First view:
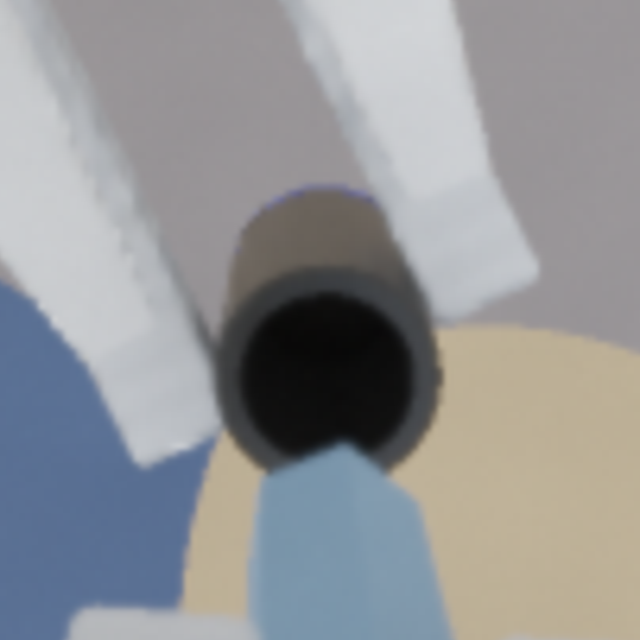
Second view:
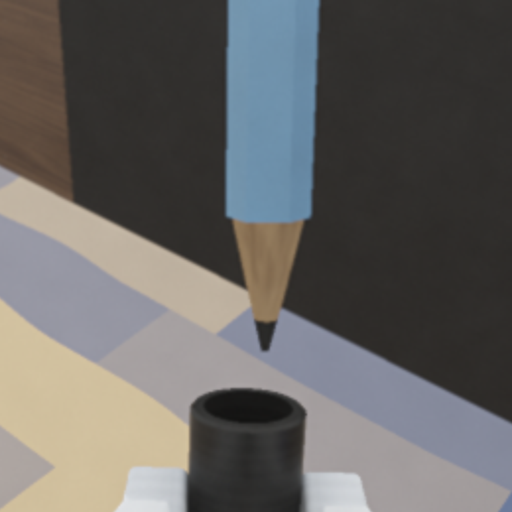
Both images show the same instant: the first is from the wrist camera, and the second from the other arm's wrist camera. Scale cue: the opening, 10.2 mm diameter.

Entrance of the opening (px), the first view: (327, 379)
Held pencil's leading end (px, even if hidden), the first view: (325, 467)
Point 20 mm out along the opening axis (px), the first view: (329, 460)
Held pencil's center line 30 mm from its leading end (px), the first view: (341, 613)
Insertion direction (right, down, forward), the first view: [0.03, -0.15, 0.99]
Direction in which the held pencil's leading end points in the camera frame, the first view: [0.01, -0.13, 0.99]
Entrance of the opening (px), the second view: (248, 406)
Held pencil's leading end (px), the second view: (265, 350)
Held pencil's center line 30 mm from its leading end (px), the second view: (271, 77)
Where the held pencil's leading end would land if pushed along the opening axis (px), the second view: (262, 397)
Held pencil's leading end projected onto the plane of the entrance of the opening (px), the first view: (324, 443)
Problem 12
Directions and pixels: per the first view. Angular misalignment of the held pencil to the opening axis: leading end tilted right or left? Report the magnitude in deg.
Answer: Left, 1°
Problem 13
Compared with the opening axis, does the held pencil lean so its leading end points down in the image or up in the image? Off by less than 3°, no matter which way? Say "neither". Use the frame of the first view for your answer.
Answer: neither
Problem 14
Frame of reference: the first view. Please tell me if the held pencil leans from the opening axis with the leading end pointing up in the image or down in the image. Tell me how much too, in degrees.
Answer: Down, 1°
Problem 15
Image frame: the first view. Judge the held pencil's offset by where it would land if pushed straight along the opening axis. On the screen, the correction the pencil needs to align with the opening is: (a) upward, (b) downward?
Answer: (a) upward
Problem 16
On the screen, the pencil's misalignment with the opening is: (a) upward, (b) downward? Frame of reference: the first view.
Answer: (b) downward
